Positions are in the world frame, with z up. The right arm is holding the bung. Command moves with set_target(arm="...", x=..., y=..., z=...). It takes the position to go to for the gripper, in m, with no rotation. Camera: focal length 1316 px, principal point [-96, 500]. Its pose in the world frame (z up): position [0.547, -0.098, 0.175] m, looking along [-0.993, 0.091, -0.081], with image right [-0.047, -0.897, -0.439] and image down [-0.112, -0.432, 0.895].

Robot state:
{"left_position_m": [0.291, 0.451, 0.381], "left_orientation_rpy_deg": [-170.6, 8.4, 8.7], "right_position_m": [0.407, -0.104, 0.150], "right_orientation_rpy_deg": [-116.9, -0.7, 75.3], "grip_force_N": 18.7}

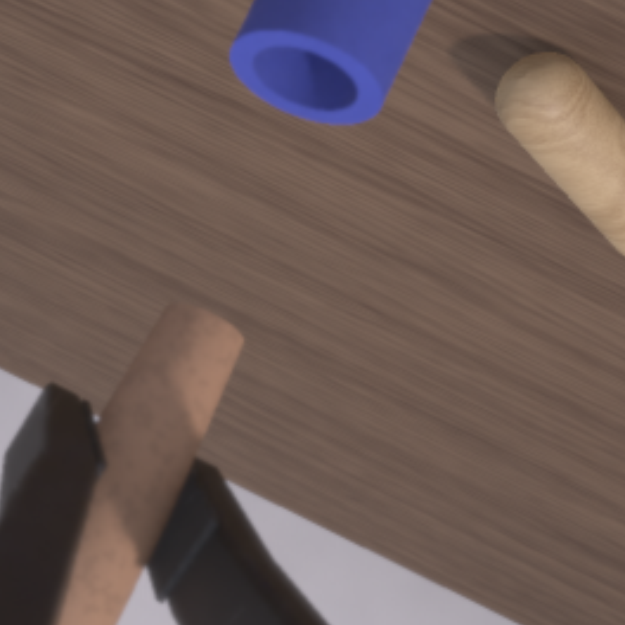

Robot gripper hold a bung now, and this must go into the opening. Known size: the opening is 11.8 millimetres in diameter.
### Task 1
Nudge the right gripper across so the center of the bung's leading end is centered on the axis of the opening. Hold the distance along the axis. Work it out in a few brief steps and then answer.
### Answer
Now at [0.407, -0.104, 0.150]
Move by [-0.002, 0.001, 0.000]
x: 0.407 - 0.002 = 0.405
y: -0.104 + 0.001 = -0.103
z: 0.150 + 0.000 = 0.150
Answer: set_target(arm="right", x=0.405, y=-0.103, z=0.150)
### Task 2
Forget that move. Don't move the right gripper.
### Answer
set_target(arm="right", x=0.407, y=-0.104, z=0.150)
